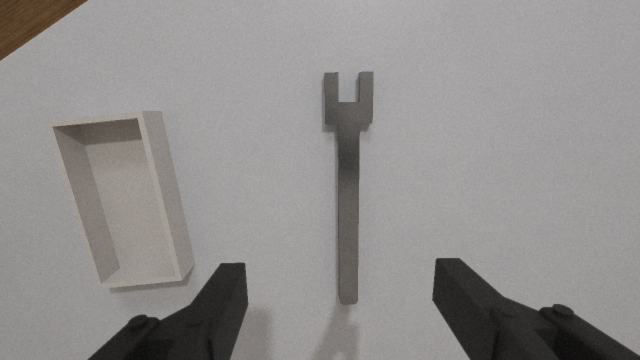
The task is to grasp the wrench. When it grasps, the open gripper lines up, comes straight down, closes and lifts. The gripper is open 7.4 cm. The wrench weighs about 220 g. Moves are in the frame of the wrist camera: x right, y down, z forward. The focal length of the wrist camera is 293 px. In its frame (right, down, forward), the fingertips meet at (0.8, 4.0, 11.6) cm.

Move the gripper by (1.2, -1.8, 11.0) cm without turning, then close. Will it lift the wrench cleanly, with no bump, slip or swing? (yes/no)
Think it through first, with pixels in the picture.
Open fingertips: (298, 209) and (394, 207)
Their height above the table: 0.5 cm
Way in: clear.
The fingers overlap it by 0.4 cm from their tips.
Width at the pads: 1.4 cm
Once gripped, the pads press on it head-on.
Weight: about 220 g
Center of mass: (348, 187), 1.7 cm horizontally from the middle of where it's gripped
The pads can hold that.
Answer: yes
